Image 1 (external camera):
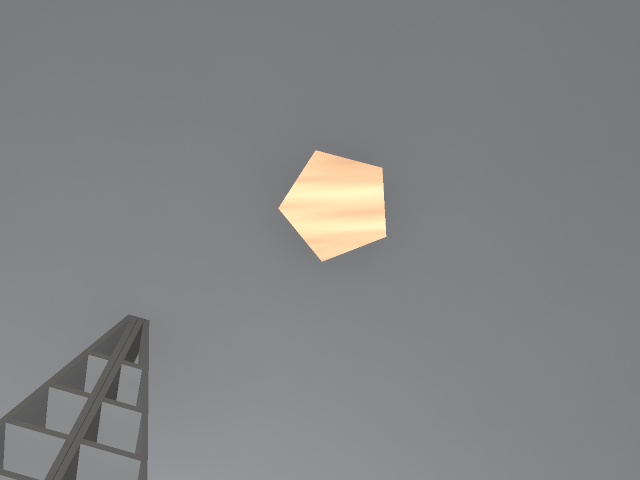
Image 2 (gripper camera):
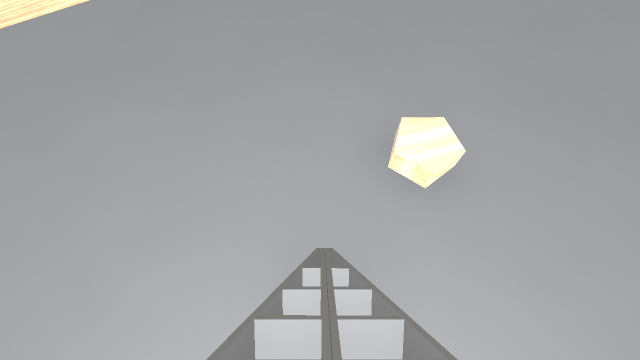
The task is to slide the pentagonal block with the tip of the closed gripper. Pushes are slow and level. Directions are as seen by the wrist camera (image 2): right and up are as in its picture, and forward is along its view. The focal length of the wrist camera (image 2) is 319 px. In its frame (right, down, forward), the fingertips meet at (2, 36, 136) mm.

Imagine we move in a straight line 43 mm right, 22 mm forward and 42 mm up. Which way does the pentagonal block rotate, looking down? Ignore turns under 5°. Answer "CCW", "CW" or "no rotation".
no rotation
